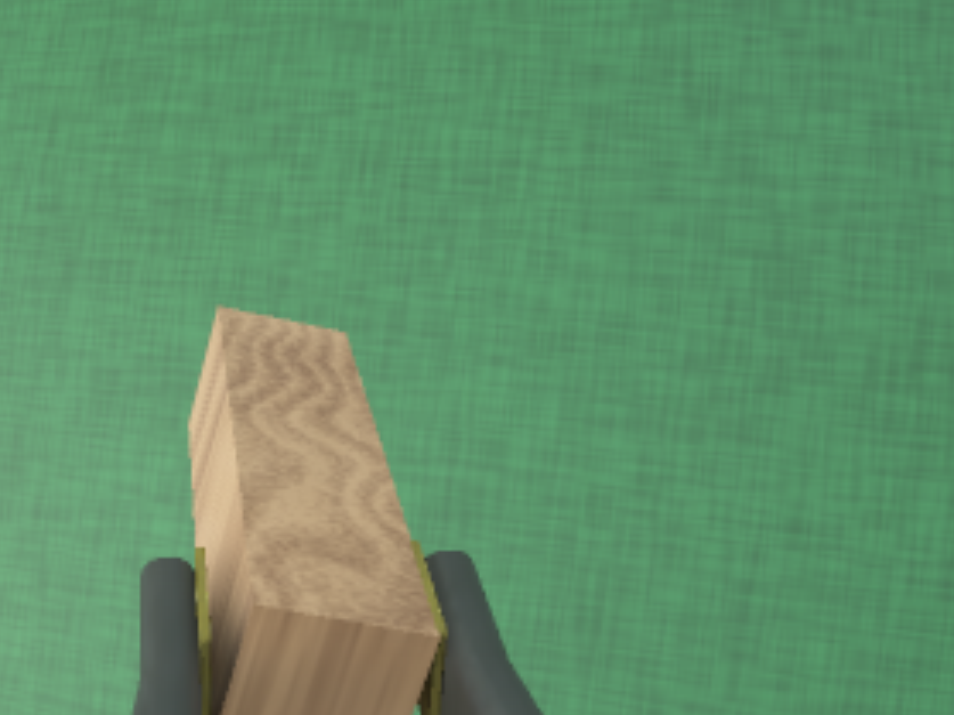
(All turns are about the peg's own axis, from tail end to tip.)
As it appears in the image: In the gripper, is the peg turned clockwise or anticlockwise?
clockwise
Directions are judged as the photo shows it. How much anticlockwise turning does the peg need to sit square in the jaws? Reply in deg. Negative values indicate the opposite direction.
13
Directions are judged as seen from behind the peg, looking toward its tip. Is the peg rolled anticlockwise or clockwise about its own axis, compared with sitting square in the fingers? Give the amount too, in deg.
clockwise, 13 deg
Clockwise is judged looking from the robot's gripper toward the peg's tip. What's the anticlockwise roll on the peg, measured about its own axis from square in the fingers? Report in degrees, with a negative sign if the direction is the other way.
-13
